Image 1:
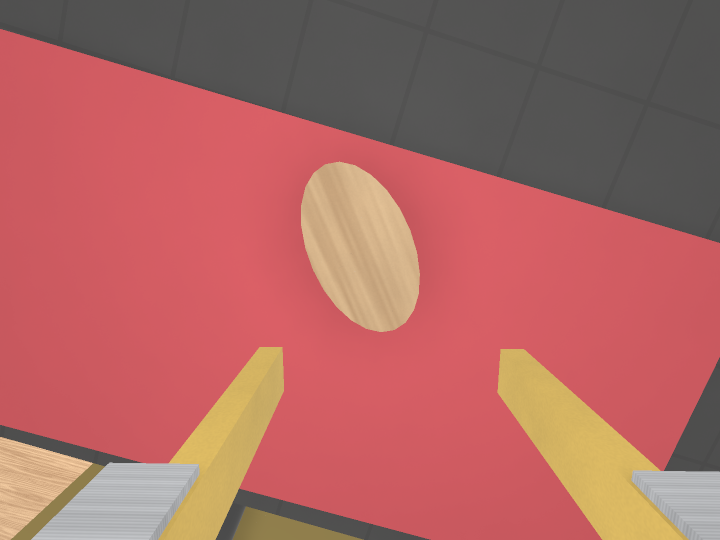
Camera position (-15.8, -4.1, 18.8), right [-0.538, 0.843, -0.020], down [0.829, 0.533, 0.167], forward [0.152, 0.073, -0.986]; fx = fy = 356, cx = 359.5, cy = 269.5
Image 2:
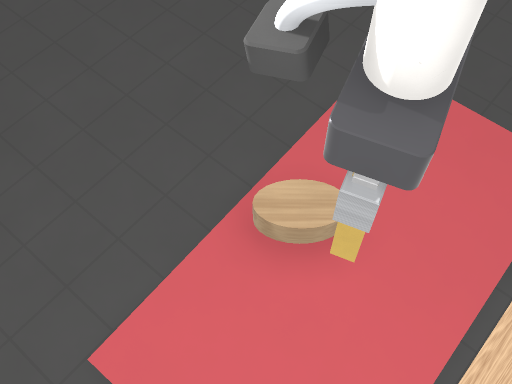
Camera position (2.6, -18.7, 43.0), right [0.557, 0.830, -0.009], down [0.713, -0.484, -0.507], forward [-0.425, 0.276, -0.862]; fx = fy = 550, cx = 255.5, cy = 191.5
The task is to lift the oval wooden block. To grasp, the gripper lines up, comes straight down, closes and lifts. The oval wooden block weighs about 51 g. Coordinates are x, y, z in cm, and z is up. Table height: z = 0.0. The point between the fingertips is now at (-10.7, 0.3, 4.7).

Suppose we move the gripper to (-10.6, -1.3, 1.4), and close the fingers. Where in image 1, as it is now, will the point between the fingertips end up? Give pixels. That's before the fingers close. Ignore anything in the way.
(358, 327)

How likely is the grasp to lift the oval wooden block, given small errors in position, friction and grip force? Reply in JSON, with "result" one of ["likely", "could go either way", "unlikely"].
{"result": "unlikely"}

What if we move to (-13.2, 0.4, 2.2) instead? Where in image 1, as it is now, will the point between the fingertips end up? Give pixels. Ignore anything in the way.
(416, 307)

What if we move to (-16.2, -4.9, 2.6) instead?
(357, 192)

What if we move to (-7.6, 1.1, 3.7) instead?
(367, 421)

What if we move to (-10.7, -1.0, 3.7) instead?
(364, 344)
